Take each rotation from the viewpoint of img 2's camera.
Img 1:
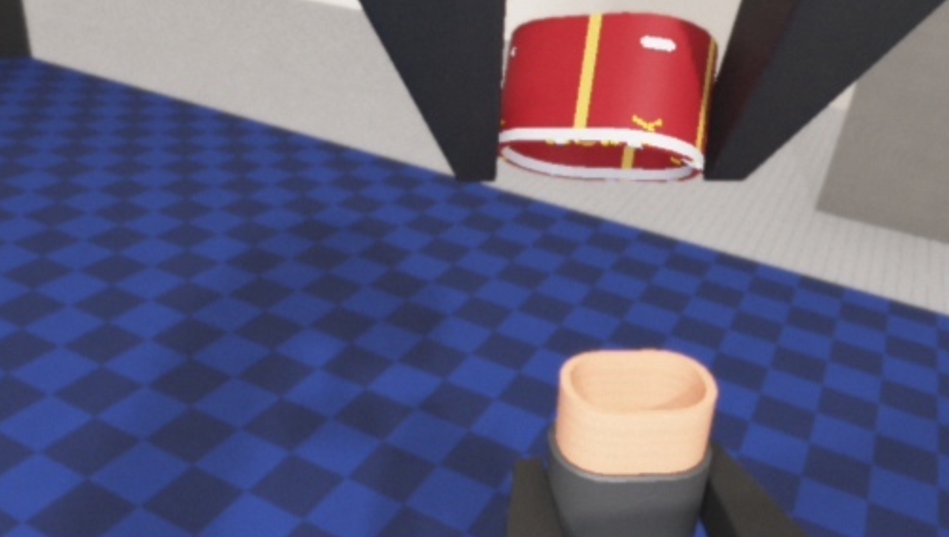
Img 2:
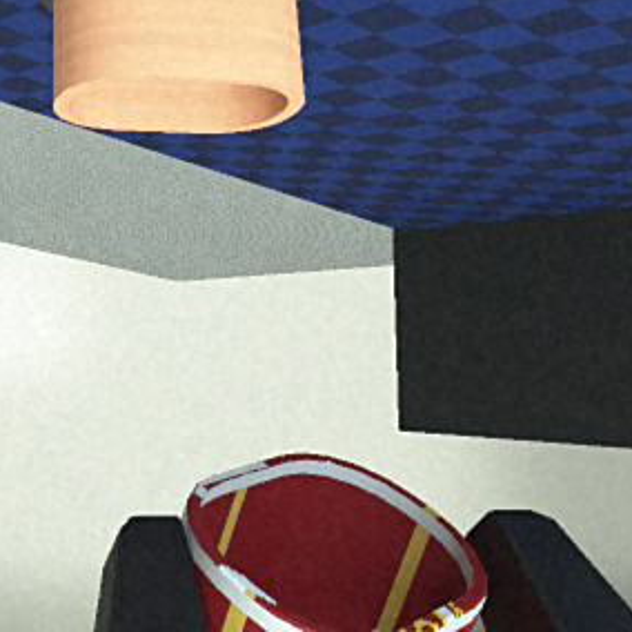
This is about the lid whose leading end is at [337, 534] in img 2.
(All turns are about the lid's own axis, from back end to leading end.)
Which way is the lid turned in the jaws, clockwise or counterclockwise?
counterclockwise
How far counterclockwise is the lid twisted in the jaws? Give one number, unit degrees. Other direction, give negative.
29
